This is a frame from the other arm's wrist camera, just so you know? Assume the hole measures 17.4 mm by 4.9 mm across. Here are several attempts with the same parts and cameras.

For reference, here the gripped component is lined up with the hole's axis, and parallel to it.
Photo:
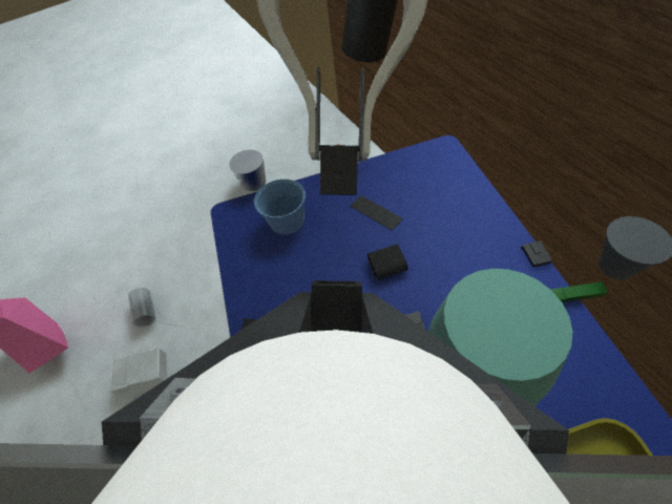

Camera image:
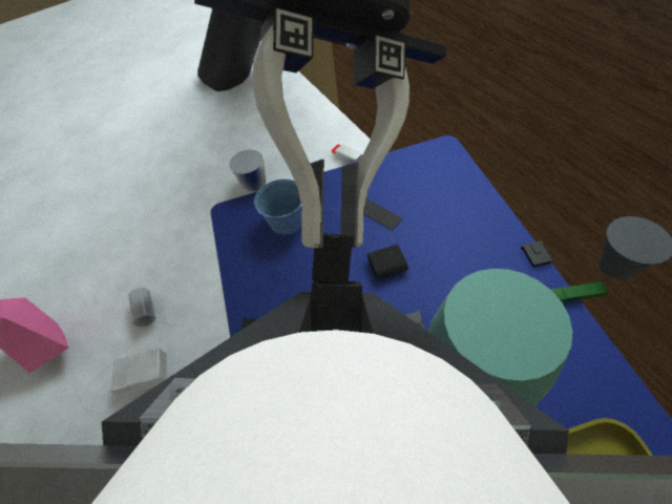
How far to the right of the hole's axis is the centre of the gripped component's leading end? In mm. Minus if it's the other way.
-3.2
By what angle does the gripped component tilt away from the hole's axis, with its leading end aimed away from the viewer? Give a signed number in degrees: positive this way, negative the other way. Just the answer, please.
6
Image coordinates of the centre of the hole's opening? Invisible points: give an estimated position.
(336, 282)
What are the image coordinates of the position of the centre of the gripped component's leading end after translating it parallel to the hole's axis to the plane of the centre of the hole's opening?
(330, 283)
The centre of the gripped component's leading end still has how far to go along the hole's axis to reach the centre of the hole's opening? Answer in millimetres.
1.0 mm

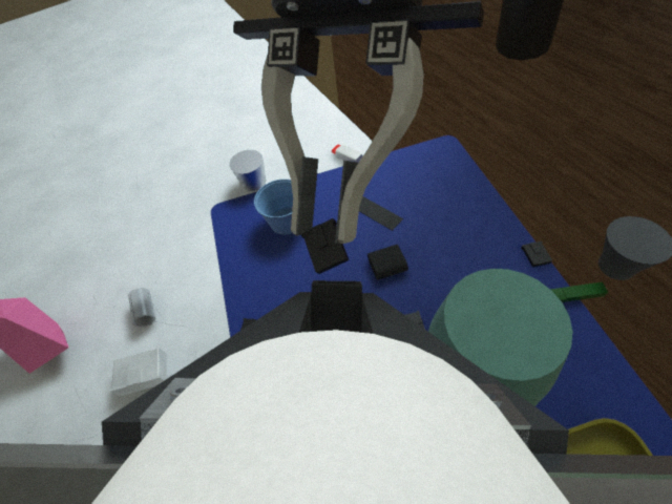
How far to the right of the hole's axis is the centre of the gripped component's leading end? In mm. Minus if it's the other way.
-2.2
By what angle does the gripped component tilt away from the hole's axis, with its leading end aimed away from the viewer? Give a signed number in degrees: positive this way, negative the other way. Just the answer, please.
-27
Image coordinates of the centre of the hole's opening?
(336, 282)
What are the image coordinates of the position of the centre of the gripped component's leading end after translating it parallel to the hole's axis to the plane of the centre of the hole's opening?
(332, 280)
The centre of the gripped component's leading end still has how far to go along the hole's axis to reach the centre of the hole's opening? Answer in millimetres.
6.9 mm

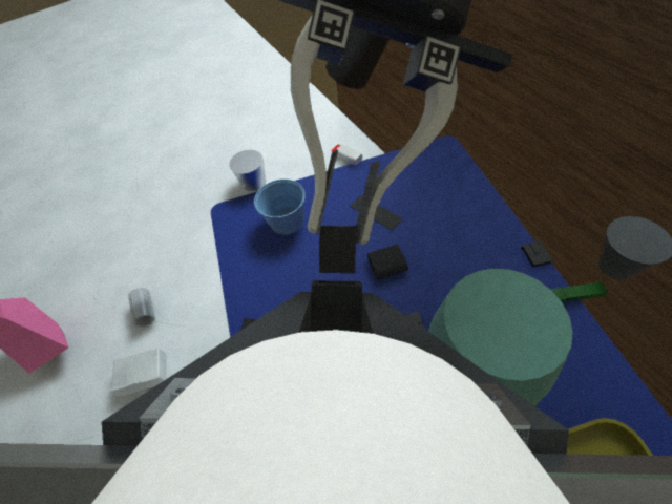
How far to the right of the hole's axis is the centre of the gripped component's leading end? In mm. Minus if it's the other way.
0.0
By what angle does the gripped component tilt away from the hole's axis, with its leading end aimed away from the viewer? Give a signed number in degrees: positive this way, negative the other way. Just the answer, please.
0
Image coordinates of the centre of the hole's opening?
(336, 282)
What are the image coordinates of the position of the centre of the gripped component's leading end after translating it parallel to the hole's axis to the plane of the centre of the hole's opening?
(336, 282)
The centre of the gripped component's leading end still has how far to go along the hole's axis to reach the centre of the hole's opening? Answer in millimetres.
4.9 mm
